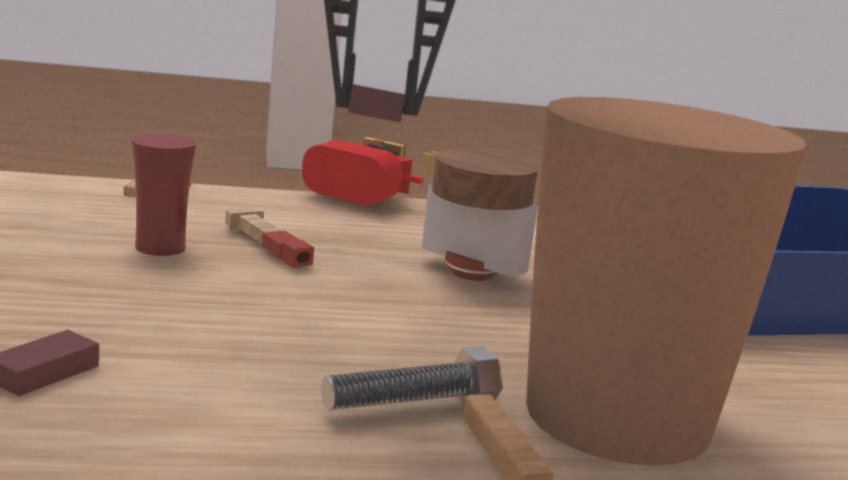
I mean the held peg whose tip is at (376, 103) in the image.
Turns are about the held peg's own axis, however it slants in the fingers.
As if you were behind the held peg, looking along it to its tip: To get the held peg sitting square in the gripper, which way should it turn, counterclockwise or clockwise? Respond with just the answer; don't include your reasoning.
clockwise
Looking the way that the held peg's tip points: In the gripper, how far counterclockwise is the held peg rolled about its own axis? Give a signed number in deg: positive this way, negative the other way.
5
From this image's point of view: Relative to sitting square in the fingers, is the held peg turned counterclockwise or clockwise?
clockwise
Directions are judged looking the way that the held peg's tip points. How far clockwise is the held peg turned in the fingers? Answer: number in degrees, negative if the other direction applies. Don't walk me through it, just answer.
-5
